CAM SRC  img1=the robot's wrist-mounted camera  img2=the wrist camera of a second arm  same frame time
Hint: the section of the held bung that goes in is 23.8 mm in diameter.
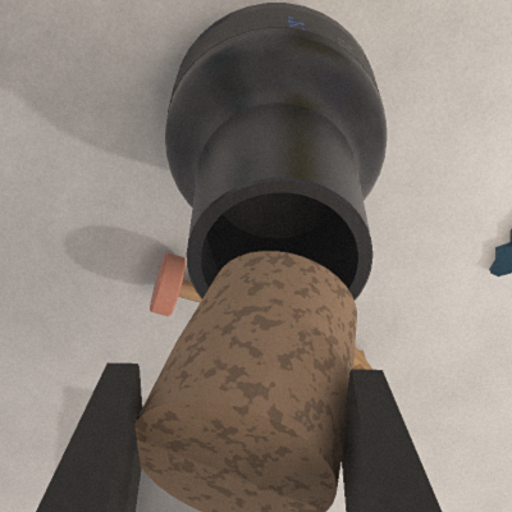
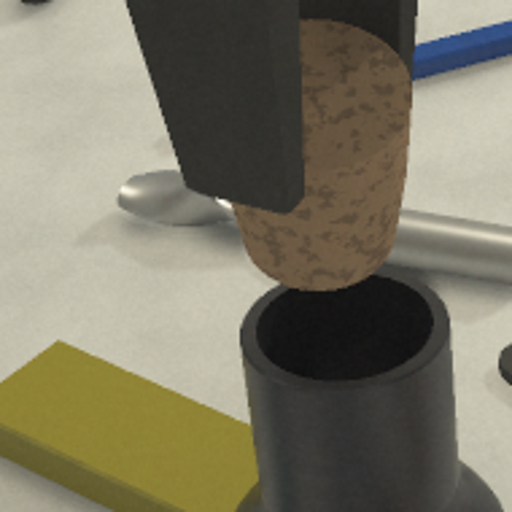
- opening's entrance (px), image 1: (279, 262)
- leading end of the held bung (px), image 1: (283, 306)
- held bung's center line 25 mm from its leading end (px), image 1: (236, 453)
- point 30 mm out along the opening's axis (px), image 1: (283, 391)
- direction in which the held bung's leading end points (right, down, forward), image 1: [0.27, -0.70, 0.66]
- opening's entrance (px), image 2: (344, 325)
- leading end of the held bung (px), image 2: (319, 229)
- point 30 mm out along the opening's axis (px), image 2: (326, 142)
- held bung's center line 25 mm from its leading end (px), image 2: (311, 105)
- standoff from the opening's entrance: 15 mm
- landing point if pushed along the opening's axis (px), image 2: (329, 320)
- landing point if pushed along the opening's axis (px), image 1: (281, 248)
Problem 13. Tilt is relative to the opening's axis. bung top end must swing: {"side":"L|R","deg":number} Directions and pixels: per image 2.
{"side":"L","deg":2}
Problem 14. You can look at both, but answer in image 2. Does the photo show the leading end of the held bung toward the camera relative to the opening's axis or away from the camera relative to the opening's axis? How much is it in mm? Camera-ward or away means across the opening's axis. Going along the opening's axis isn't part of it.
away, 2 mm
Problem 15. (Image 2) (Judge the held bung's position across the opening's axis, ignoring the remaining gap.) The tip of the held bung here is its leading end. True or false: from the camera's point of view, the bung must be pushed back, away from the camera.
False
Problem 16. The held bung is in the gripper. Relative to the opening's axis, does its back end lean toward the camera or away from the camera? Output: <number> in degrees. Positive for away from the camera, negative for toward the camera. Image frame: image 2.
-17
